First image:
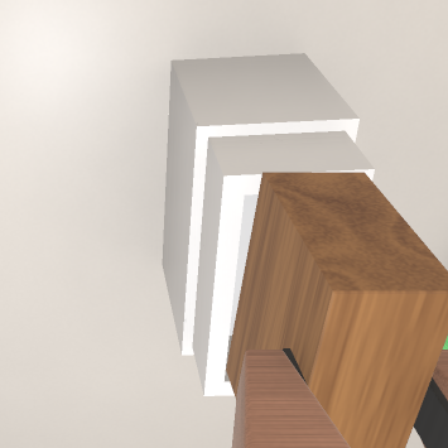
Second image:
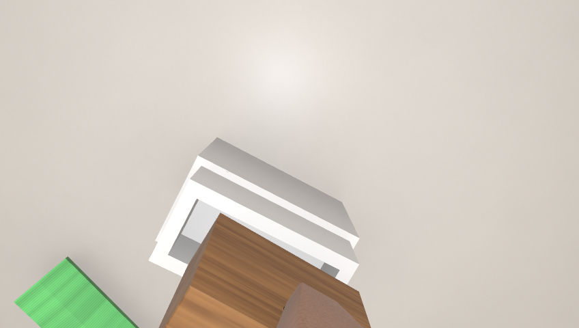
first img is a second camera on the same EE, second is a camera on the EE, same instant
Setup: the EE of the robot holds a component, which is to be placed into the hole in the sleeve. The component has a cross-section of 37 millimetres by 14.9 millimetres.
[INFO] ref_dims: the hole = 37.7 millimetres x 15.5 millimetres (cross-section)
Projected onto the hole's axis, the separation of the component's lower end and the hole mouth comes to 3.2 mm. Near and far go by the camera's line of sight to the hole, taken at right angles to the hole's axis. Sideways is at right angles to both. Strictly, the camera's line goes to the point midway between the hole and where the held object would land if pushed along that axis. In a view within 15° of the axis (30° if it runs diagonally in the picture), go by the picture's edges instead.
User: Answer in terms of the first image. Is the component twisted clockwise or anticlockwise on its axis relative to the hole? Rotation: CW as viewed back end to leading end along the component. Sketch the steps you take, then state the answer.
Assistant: Across its leading end, its midline runs from [242, 278] to [335, 278]
Matched to the hole, that would run from [242, 280] to [336, 275]
So it's rolled about 4° clockwise
Answer: Clockwise
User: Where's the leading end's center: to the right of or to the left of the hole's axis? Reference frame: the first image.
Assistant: Right
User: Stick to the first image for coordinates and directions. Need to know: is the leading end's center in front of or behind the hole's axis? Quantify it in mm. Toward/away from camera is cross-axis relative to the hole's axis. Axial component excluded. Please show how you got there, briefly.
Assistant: The first image: leading end at [288, 278], hole at [280, 294]
The second image: leading end at [274, 278], hole at [254, 262]
Let g be the gap along the axis, d the offset away from the first image's camera, and s the offset to the right in the first image
s ≈ 2.2 mm
In the first image it looks -1.9 mm out along the axis: 0.61 g + 0.79 d - 0.01 s = -1.9
In the second image it looks 5.0 mm across the axis (right is positive): -1.0 d + 0.1 s = 5.0
Solving: g = 3.1 mm, d = -4.8 mm
Answer: In front, 4.8 mm
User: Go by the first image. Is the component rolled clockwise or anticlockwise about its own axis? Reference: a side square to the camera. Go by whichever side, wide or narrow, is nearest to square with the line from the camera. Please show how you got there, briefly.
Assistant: Across its leading end, its midline runs from [242, 278] to [335, 278]
Square to the camera, that would run from [245, 298] to [333, 256]
So it's rolled about 32° clockwise
Answer: Clockwise
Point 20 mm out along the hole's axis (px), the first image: [313, 371]
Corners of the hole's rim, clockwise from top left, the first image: [244, 195], [347, 190], [311, 379], [224, 381]
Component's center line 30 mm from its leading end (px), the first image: [354, 403]
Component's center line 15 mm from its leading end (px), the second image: [272, 315]
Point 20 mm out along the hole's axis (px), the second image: [248, 307]
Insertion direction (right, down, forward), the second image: [-0.02, -0.20, 0.98]
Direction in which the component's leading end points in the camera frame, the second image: [-0.02, -0.23, 0.97]
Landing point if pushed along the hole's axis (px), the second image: [274, 271]
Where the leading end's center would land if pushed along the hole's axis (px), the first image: [284, 267]
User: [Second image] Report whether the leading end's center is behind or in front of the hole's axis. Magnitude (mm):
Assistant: Behind, 2.0 mm
